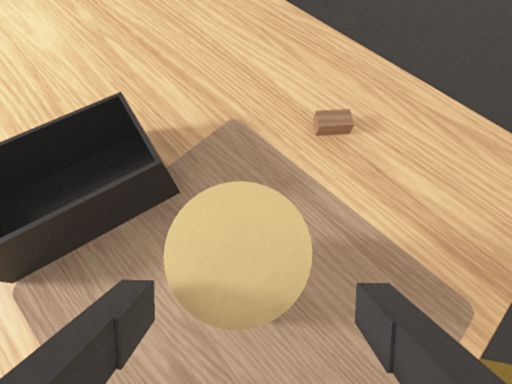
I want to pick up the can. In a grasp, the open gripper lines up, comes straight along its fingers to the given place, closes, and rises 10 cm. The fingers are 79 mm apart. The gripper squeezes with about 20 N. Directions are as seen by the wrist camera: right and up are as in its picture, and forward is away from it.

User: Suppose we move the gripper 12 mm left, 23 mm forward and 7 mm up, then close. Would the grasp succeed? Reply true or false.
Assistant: true

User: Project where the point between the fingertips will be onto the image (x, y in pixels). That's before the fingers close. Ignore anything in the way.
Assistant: (230, 266)

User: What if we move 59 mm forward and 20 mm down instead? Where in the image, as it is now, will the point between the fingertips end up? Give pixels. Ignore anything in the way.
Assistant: (255, 293)

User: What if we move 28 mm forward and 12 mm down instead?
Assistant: (255, 301)

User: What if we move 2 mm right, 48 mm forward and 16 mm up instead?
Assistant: (258, 238)

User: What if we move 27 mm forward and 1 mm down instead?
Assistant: (255, 281)
